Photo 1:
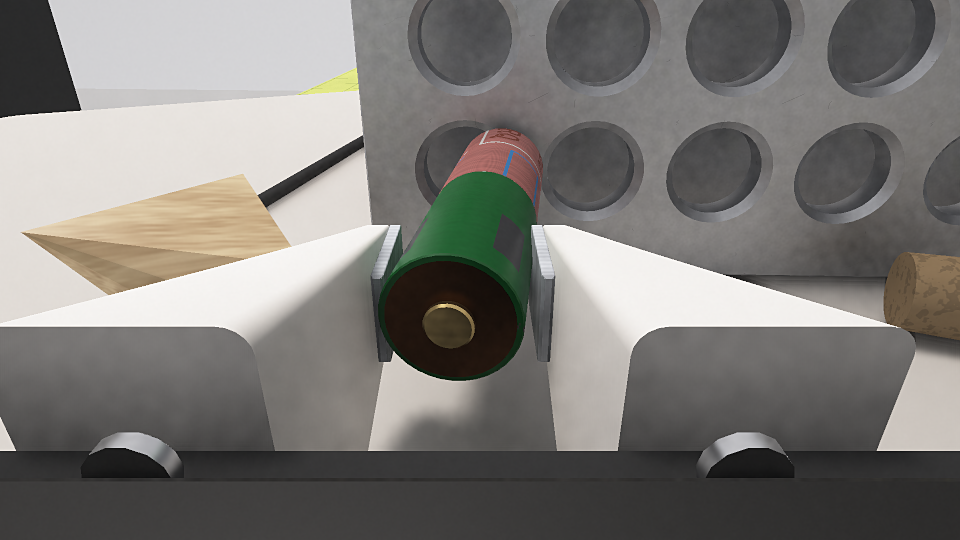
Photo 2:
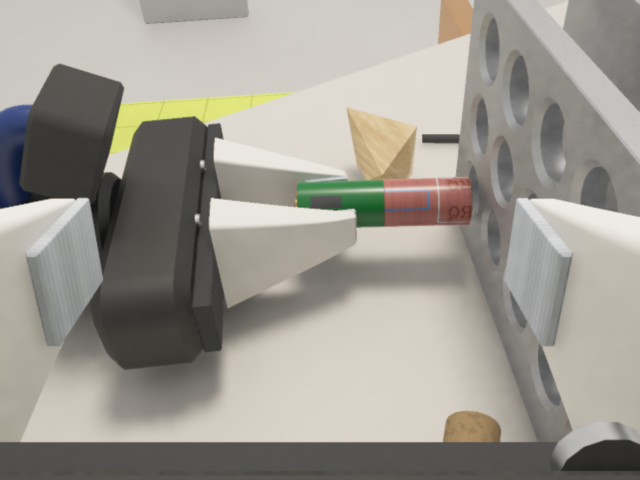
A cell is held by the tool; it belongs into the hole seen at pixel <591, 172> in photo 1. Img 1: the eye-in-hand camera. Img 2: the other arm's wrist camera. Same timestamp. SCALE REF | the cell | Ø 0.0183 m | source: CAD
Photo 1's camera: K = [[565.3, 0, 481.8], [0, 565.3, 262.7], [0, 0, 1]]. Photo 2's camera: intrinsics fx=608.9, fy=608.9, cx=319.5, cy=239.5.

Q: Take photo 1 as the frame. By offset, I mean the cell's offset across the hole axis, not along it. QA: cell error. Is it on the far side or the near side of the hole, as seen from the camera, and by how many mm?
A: Near side, 7.1 mm
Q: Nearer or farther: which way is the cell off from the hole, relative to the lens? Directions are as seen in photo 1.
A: Nearer
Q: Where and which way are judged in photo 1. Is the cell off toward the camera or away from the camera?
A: toward the camera
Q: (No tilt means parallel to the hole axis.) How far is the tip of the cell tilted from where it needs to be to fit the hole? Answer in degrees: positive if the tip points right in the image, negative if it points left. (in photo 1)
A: +5°
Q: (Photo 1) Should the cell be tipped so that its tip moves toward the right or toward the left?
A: Its tip should move toward the left.
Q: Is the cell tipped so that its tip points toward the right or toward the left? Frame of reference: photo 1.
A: Its tip points toward the right.
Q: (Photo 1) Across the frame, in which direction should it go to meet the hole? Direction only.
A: right
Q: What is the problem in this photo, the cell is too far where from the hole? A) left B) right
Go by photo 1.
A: A
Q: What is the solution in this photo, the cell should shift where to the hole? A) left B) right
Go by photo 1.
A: B
